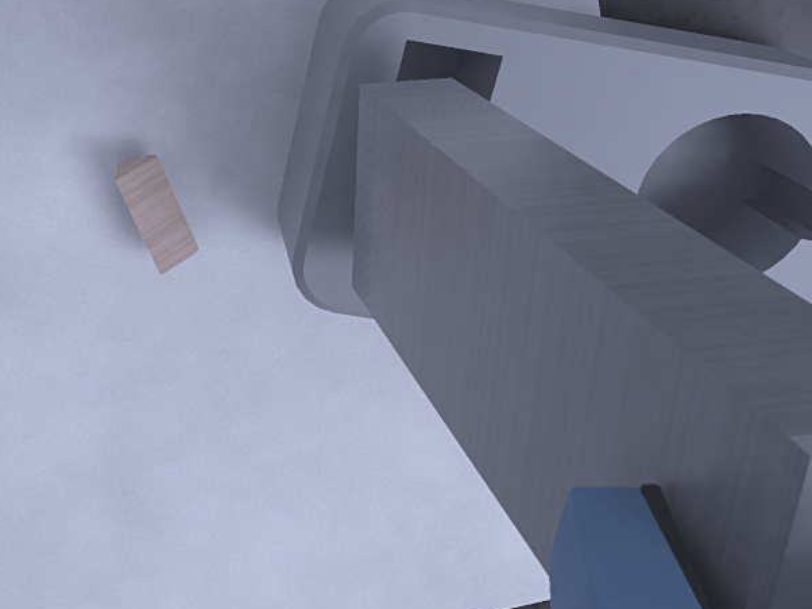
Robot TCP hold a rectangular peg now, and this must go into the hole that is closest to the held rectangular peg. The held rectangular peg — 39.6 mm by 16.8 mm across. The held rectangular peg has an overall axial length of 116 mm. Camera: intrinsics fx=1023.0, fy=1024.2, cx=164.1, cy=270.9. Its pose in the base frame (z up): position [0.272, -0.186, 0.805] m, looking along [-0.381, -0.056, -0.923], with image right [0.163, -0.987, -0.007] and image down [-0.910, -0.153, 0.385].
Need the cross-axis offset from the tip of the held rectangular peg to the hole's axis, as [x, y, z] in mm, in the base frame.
[4.5, -6.3, 0.0]
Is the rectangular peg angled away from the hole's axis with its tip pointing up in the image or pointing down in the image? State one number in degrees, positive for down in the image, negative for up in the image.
-1
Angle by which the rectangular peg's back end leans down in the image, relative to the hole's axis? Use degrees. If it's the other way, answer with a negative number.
1
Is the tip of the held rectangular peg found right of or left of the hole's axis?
Left
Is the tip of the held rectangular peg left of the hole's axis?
Yes
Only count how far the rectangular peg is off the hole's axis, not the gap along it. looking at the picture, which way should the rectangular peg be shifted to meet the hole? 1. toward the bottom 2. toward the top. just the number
2
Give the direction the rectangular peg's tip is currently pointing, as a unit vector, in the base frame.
[0.00, 0.13, -0.99]
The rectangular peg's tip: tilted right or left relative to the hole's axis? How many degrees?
7° left
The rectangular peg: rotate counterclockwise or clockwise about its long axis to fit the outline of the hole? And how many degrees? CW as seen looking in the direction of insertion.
12° clockwise
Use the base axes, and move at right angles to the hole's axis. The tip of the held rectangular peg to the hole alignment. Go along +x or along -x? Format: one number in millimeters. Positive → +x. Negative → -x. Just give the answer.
4.5
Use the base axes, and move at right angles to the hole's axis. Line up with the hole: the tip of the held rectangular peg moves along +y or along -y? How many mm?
6.3 mm -y
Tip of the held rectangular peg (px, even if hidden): [397, 183]
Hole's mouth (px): [426, 153]
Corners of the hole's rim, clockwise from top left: [406, 39], [503, 55], [444, 259], [354, 244]
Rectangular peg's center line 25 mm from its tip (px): [446, 233]
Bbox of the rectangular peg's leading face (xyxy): [356, 83, 441, 277]
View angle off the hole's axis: 21°
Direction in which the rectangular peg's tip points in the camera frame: [-0.12, -0.40, 0.91]
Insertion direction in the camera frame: [0.01, -0.38, 0.92]
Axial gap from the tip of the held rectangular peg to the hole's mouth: 8.2 mm
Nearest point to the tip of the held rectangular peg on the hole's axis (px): [436, 166]
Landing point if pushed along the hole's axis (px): [388, 170]
